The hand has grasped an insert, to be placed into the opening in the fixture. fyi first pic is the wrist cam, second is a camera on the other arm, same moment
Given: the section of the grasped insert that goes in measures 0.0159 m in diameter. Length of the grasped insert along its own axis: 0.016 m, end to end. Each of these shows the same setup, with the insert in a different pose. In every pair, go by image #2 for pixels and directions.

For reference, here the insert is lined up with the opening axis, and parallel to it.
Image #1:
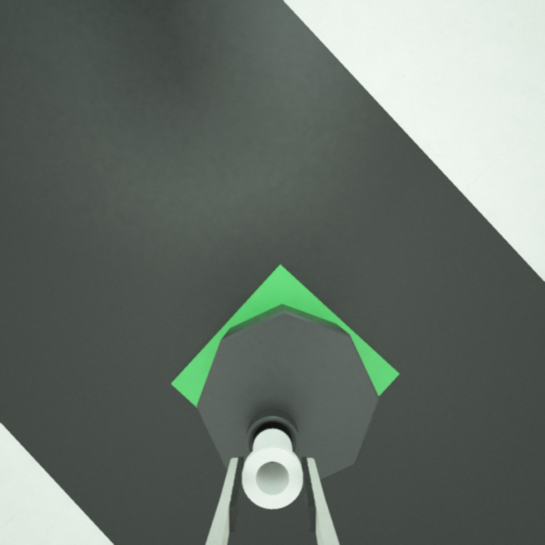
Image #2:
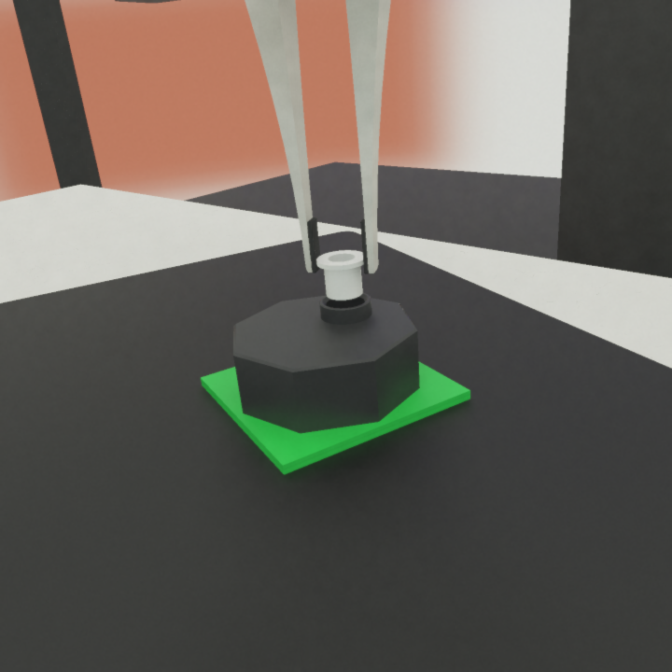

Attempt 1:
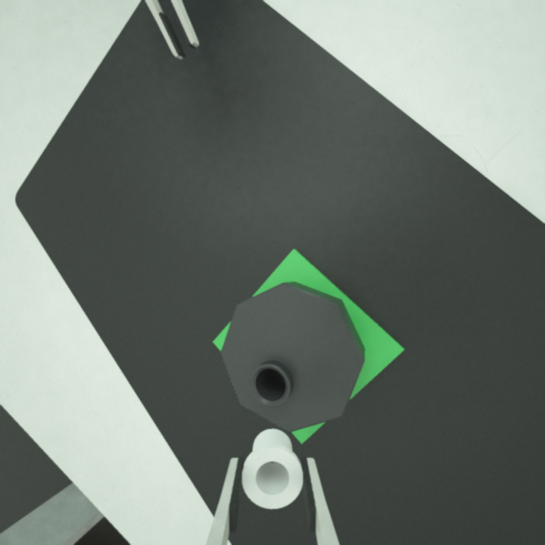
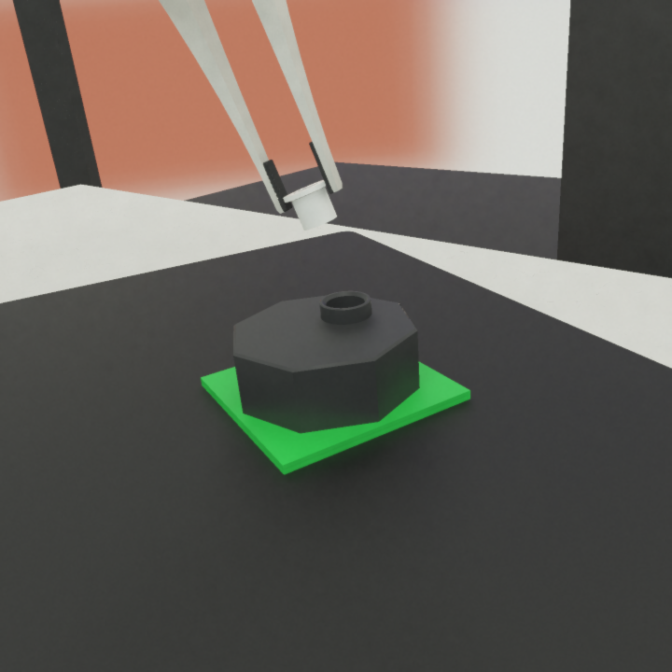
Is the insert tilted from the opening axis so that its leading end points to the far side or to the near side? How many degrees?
Near side, 7°

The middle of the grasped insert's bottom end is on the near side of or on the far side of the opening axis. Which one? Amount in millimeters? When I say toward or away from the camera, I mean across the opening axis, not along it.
Far side, 16 mm

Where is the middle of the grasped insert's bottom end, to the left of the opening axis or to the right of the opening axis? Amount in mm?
Left, 8 mm
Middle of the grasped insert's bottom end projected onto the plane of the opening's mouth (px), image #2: [326, 289]
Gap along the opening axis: 31 mm

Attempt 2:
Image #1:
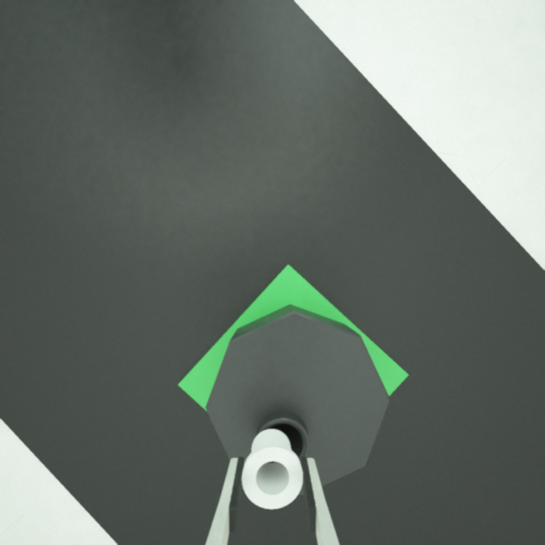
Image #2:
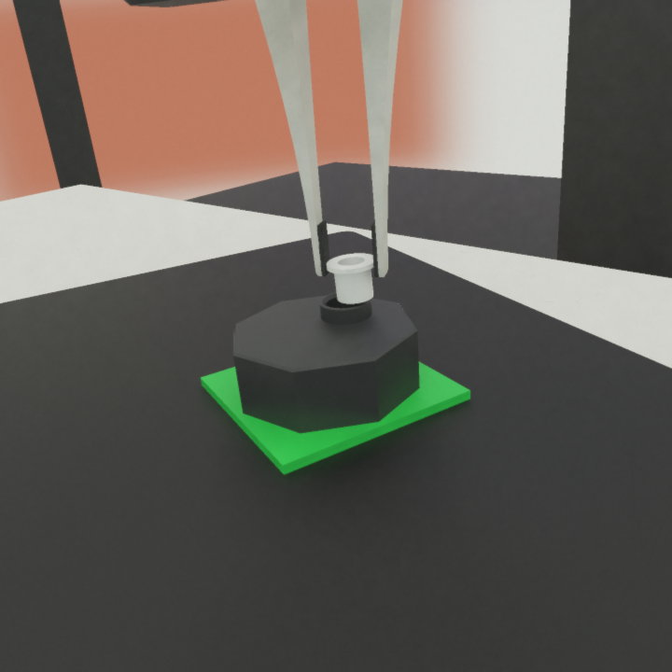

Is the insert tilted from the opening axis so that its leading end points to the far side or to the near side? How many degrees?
0°

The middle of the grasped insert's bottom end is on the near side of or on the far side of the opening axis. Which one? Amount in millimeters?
Near side, 1 mm

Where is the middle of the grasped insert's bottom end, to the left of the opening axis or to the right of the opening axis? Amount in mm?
Right, 5 mm
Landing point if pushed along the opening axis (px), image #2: [355, 299]
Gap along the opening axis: 1 mm

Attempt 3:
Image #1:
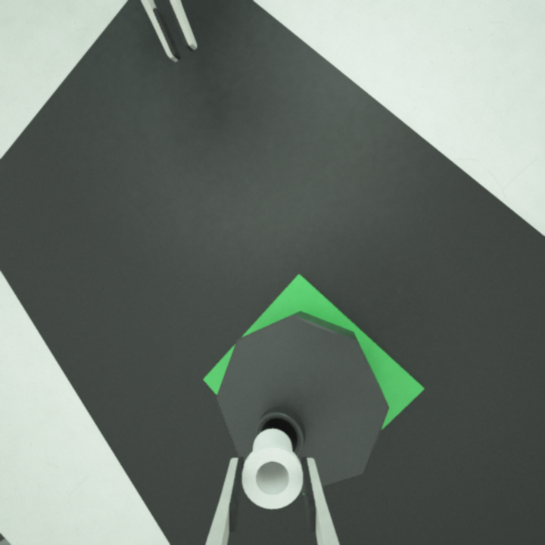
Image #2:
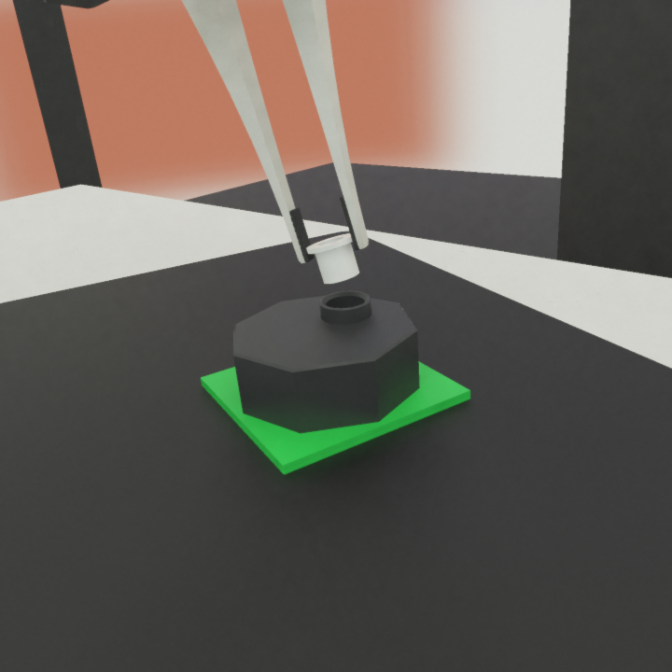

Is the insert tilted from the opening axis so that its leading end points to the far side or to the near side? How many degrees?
Near side, 8°

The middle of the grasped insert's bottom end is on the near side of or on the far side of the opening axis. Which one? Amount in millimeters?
Near side, 2 mm

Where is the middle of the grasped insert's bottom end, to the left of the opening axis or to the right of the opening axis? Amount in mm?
Left, 1 mm
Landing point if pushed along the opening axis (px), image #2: [343, 301]
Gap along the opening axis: 11 mm
